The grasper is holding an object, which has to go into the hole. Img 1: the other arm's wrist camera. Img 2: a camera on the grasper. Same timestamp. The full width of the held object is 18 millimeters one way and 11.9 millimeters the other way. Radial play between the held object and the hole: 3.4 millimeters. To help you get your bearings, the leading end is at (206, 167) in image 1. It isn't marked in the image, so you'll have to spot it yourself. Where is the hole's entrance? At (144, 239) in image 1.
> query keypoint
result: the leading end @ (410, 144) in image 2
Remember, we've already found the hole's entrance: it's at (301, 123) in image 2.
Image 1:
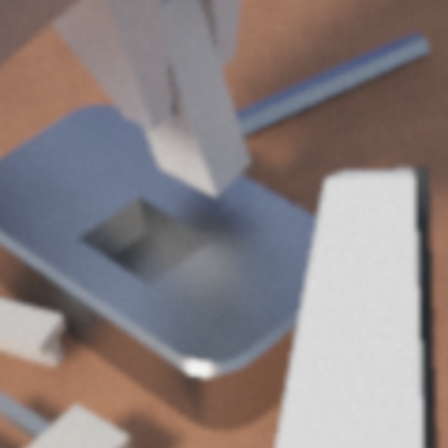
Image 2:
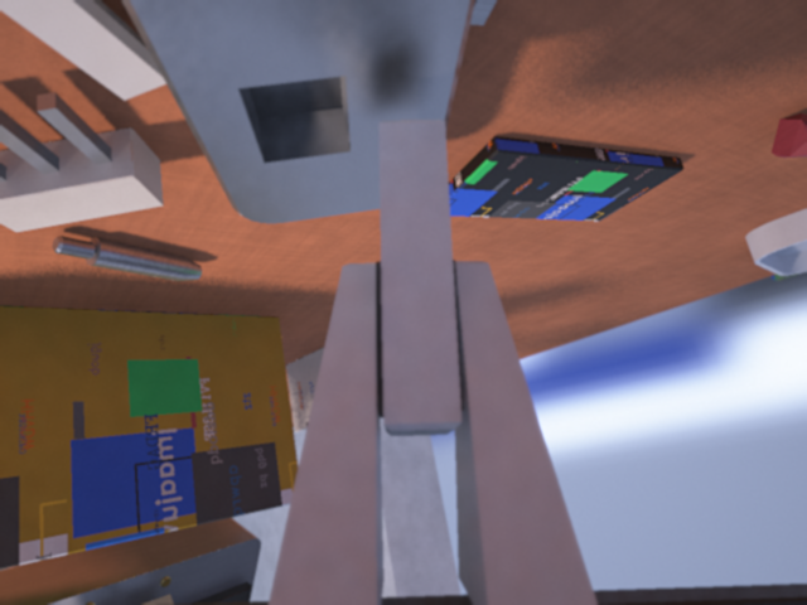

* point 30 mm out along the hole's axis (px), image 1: (121, 133)
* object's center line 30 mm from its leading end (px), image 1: (172, 70)
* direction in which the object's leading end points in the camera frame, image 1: [0.14, 0.63, 0.76]
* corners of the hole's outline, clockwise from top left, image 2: (238, 88), (345, 75), (350, 151), (264, 163)
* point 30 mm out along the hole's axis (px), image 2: (323, 267)
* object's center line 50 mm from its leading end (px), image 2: (419, 404)
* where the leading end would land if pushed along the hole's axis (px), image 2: (403, 111)
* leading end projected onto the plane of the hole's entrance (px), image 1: (210, 193)

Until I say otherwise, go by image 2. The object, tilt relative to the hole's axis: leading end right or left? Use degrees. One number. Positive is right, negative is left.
8.9

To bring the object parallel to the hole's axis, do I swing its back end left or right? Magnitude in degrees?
right, 8.9 degrees

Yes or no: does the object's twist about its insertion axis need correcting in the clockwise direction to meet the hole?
Yes

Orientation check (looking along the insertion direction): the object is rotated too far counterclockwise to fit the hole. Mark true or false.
True

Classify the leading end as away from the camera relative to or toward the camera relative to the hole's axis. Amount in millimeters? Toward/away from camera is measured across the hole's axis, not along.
away, 1.9 mm

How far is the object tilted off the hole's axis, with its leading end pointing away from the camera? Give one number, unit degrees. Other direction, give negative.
0.9
